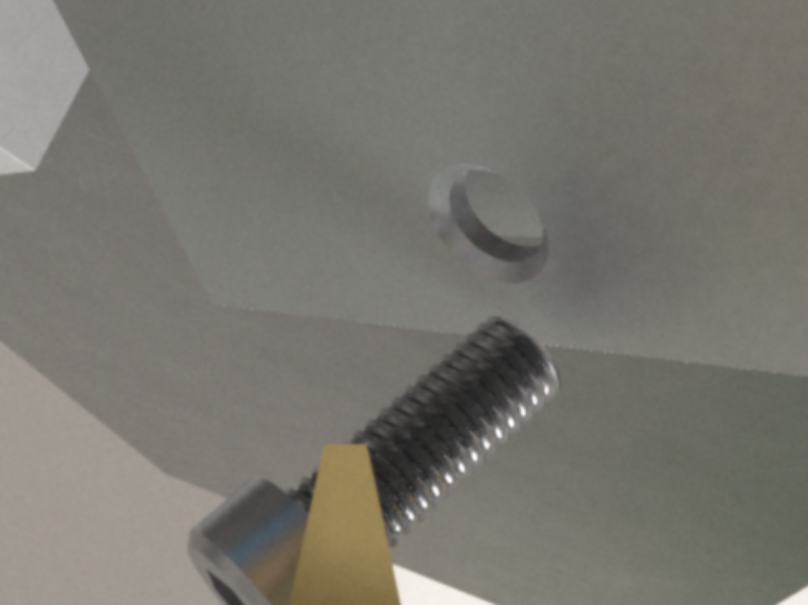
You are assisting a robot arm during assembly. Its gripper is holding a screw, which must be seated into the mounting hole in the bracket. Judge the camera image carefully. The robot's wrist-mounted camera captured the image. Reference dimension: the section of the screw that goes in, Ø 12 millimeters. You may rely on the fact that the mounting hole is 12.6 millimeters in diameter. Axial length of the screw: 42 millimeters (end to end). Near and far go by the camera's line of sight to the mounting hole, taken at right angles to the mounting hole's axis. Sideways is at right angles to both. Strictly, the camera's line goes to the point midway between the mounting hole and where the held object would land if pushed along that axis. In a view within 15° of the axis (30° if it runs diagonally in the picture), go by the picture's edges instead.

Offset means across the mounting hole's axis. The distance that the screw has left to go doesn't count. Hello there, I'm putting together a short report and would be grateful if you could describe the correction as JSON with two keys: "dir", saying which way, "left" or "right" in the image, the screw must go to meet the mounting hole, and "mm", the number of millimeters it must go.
{"dir": "left", "mm": 13.0}
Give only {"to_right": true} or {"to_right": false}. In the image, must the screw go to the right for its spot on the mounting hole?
{"to_right": false}
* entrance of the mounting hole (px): (486, 225)
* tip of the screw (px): (523, 356)
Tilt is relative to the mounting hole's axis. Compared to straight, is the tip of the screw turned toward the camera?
Yes
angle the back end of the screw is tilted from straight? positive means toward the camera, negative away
-11°
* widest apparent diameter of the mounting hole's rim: 111 px
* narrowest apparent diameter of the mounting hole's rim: 72 px
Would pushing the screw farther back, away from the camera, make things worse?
Yes
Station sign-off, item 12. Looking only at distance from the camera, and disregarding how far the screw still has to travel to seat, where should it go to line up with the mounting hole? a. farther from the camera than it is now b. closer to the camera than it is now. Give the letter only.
b
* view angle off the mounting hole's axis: 50°
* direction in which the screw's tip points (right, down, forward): [0.72, -0.59, 0.35]
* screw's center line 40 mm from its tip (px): (255, 596)
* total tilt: 12°
